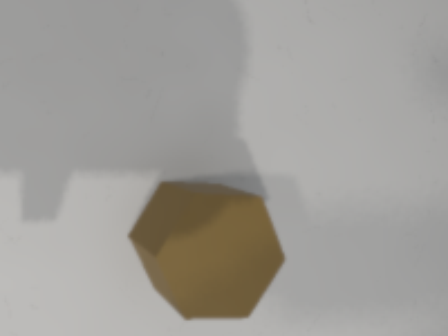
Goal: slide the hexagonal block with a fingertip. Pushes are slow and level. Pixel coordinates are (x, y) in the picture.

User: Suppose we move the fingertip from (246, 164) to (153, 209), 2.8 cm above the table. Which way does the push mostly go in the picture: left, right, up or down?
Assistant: left

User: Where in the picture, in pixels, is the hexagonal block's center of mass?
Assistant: (204, 246)

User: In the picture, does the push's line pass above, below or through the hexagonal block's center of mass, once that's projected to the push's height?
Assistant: Above it

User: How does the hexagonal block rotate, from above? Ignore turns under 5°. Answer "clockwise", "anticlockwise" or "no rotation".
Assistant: anticlockwise
